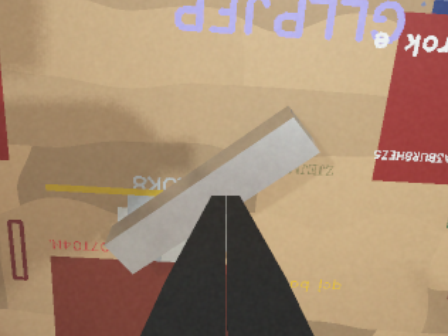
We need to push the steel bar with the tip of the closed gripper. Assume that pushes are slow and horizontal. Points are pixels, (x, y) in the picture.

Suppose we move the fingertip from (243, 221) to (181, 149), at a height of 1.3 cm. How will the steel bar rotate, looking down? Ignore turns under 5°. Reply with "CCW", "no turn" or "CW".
CCW
